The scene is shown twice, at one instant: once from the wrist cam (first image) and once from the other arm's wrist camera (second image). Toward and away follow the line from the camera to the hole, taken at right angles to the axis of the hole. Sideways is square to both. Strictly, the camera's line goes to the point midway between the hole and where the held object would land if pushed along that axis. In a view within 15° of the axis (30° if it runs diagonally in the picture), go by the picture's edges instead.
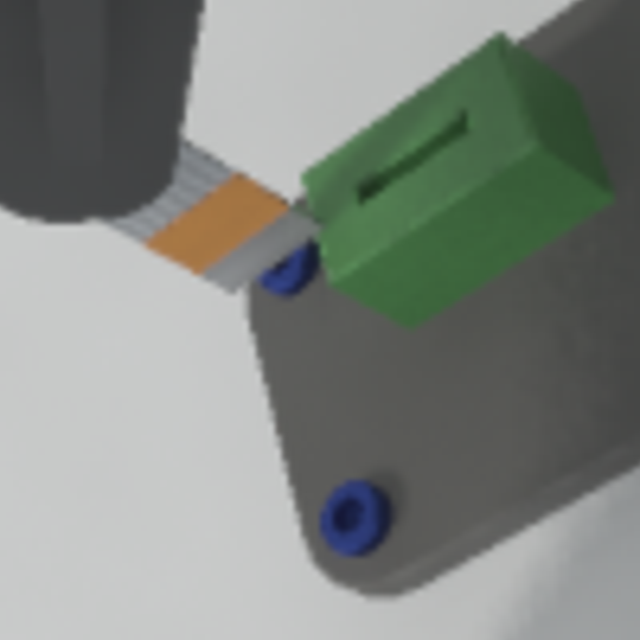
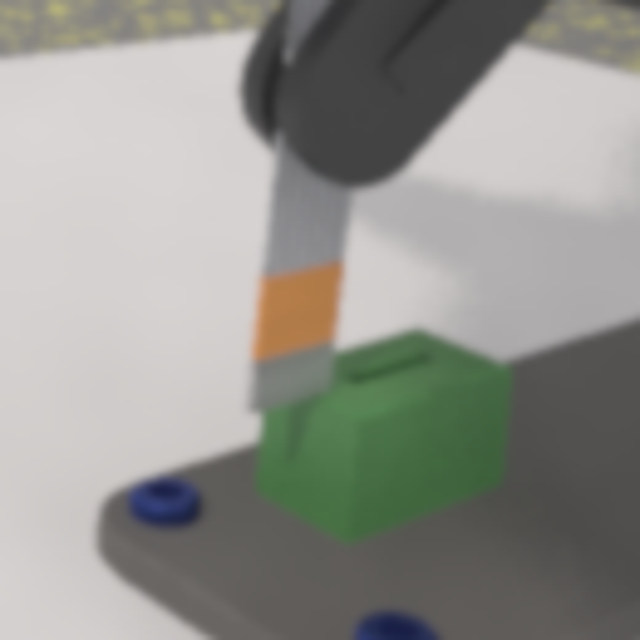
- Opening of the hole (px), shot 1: (410, 158)
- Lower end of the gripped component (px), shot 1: (277, 258)
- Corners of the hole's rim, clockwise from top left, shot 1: (355, 187), (462, 112), (467, 128), (360, 202)
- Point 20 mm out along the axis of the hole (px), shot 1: (217, 34)
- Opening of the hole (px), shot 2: (390, 366)
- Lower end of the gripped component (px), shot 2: (288, 400)
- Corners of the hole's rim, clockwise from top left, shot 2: (342, 376), (423, 351), (435, 357), (355, 382)
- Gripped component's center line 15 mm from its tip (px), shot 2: (311, 200)
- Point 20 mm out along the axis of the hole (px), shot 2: (410, 113)
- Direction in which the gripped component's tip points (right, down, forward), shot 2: [-0.09, 0.98, 0.15]
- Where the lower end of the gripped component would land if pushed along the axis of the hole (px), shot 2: (287, 404)
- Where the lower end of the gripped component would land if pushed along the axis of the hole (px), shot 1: (279, 260)
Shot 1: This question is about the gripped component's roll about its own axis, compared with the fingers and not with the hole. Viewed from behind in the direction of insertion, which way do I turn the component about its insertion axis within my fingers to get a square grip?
Clockwise
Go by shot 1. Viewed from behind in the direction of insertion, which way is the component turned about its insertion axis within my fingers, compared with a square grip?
Anticlockwise
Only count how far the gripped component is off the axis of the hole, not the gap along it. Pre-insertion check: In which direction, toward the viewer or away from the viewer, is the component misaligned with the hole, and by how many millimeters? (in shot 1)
Away from the viewer, 5.9 mm
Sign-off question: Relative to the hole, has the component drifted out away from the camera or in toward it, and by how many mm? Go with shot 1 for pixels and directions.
Out away from the camera, 5.9 mm
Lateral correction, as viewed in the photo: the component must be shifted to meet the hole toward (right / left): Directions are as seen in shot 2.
Right
